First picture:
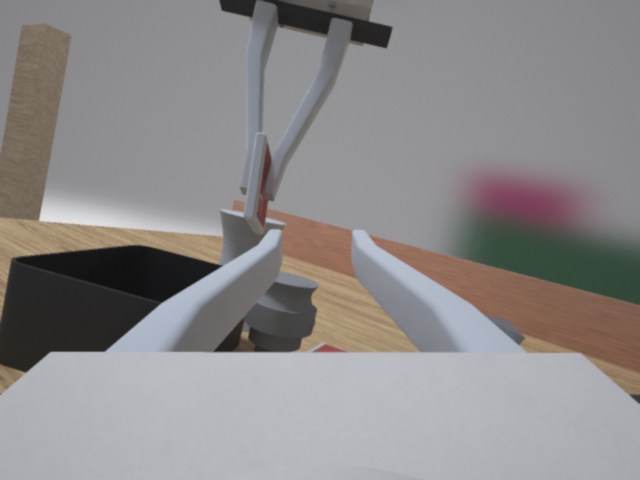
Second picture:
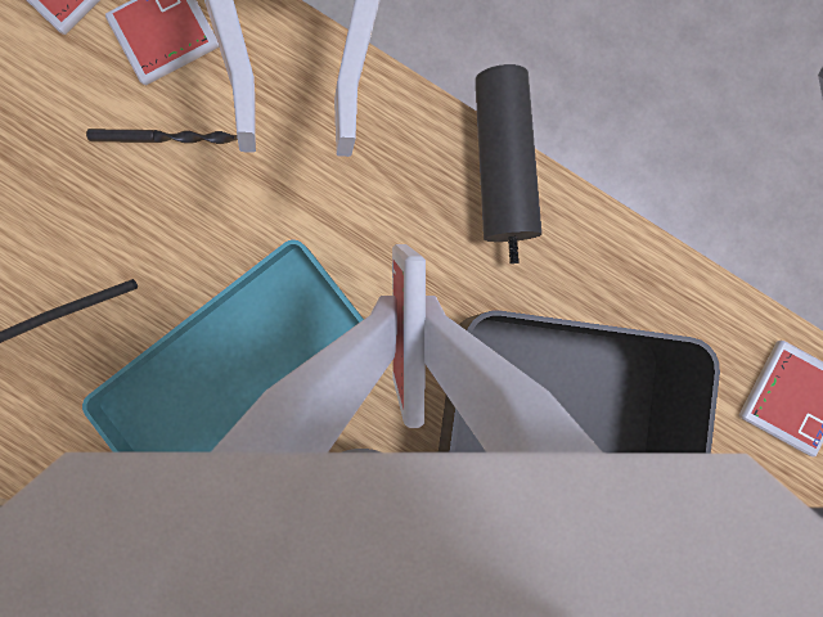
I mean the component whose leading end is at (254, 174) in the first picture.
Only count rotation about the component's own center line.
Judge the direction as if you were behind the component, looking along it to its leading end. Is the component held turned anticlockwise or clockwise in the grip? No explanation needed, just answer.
clockwise
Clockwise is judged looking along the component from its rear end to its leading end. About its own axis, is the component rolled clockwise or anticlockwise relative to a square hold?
clockwise
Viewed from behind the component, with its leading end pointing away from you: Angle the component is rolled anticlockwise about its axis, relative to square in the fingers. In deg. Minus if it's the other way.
-6
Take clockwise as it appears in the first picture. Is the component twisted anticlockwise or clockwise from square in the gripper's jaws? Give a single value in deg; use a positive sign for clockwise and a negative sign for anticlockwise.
-6
